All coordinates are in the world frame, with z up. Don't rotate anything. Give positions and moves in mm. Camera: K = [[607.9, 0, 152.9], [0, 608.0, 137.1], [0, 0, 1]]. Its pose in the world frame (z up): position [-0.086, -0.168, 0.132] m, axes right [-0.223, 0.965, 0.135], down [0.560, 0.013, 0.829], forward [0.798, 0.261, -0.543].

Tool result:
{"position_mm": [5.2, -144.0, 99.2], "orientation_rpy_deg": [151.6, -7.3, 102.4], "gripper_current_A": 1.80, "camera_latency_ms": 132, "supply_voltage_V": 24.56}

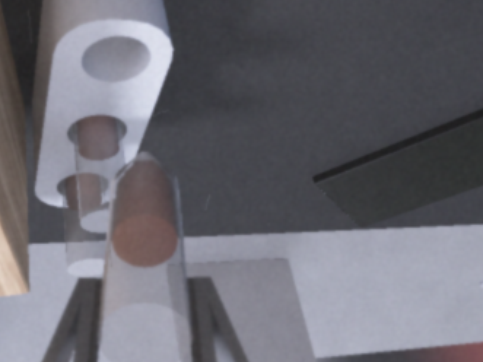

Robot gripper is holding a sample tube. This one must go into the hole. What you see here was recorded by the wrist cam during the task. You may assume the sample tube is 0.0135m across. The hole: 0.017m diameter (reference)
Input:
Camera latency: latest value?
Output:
132 ms
